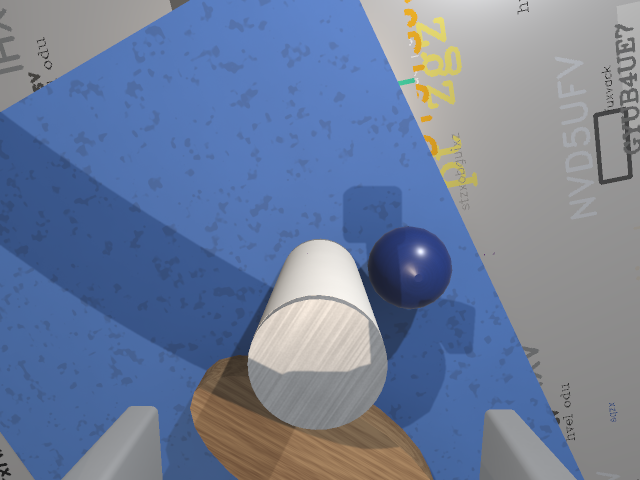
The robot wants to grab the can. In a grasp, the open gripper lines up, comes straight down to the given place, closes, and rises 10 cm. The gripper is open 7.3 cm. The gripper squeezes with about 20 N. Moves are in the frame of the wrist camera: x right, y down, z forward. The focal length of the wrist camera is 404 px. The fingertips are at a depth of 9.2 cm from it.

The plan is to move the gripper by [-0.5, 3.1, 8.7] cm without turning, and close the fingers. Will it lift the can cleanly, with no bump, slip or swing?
No

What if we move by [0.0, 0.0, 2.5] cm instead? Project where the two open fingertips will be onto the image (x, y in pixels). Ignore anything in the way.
[194, 405] and [446, 408]

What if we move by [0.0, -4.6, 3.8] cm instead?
[207, 247] and [433, 249]

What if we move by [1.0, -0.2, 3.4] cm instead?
[233, 389] and [468, 391]
